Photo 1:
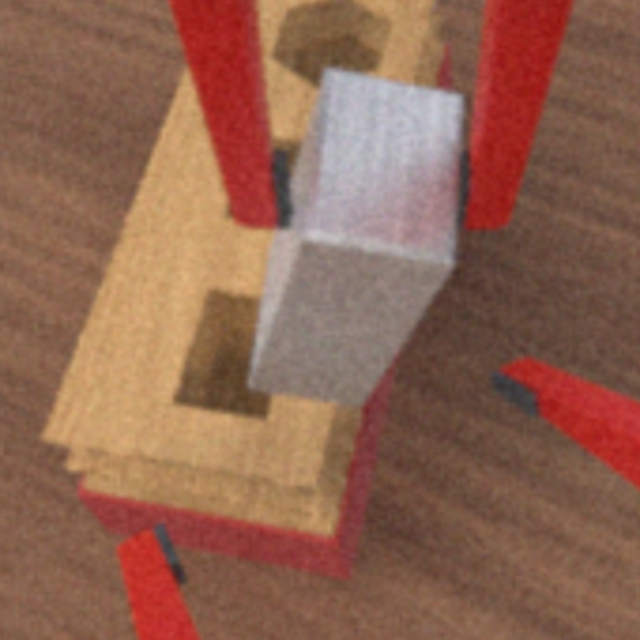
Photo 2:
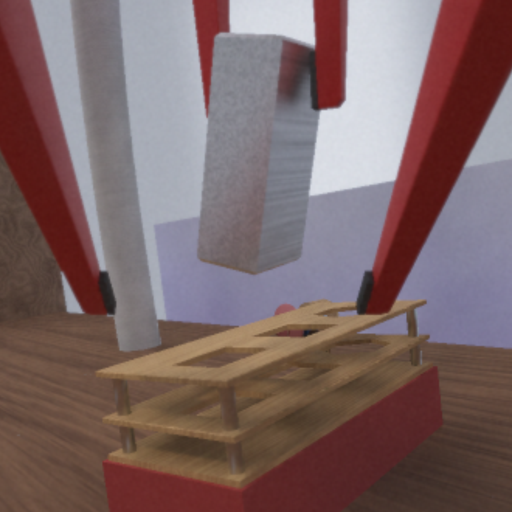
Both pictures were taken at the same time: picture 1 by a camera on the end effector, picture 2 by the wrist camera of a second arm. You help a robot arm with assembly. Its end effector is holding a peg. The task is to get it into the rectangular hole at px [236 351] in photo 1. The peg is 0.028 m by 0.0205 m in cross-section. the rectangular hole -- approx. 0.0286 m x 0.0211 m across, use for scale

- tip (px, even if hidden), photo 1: (313, 329)
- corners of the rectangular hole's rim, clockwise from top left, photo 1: (209, 287), (299, 301), (266, 420), (170, 404)
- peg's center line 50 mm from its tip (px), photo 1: (369, 202)
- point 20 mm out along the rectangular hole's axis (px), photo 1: (219, 307)
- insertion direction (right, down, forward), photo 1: [0.08, 0.57, 0.82]
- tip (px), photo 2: (250, 261)
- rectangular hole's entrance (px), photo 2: (222, 356)
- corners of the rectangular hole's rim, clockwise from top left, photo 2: (170, 365), (225, 346), (271, 348), (218, 367)
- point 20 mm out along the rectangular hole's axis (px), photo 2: (214, 298)
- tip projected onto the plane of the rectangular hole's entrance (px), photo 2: (262, 364)
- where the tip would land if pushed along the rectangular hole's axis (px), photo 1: (331, 399)
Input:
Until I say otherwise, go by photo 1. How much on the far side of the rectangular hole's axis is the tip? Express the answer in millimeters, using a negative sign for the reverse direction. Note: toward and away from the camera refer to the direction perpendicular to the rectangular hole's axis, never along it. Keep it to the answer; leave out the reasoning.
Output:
-18.1
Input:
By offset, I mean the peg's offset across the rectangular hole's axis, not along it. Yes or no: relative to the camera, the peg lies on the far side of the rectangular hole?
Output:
No
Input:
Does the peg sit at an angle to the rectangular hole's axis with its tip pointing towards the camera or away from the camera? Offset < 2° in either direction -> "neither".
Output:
away
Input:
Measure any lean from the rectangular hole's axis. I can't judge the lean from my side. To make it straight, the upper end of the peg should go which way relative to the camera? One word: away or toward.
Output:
away
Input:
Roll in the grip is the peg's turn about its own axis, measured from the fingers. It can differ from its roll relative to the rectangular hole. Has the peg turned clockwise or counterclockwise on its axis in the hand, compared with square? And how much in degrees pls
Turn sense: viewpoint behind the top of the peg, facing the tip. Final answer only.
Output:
clockwise, 5°
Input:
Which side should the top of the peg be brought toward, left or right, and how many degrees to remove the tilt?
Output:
Left, 14°
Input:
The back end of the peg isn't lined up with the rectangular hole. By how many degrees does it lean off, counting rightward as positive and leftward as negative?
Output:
+14°
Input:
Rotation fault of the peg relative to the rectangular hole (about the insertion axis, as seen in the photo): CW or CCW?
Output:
CCW
